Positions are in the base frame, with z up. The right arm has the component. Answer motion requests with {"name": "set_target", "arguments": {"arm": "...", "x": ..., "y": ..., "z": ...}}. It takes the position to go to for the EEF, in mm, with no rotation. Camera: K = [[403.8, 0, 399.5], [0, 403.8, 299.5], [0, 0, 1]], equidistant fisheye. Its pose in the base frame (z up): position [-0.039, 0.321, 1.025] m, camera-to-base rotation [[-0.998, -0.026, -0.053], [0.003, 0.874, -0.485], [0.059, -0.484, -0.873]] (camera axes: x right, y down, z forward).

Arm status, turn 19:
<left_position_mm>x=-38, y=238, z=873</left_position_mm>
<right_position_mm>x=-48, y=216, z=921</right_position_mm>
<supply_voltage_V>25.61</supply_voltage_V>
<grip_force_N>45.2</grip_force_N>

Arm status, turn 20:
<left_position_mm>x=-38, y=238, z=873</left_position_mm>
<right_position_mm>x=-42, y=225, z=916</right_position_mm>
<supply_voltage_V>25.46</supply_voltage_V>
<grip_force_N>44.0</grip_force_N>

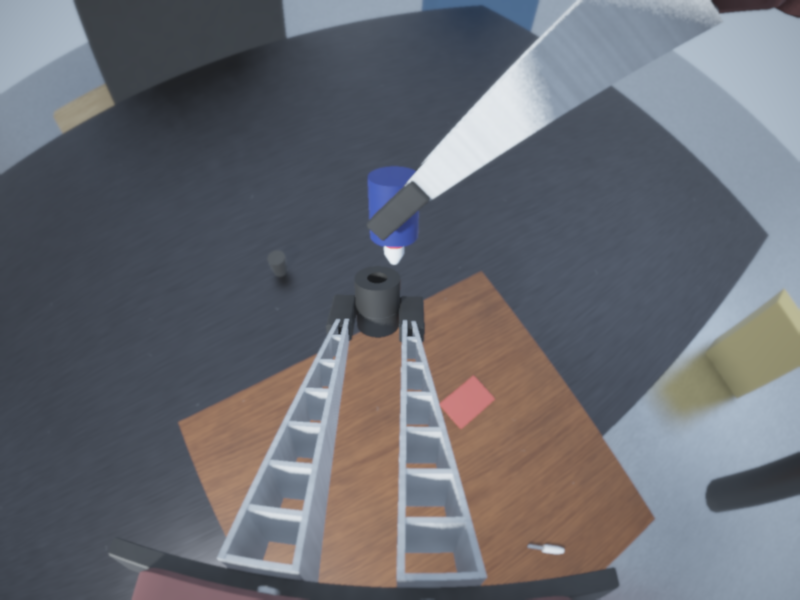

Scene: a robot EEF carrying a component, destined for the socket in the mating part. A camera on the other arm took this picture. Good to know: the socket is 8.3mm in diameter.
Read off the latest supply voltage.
25.46 V
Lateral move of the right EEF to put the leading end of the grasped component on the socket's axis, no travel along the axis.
{"name": "set_target", "arguments": {"arm": "right", "x": -35, "y": 224, "z": 915}}
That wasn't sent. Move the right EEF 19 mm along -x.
{"name": "set_target", "arguments": {"arm": "right", "x": -61, "y": 225, "z": 916}}
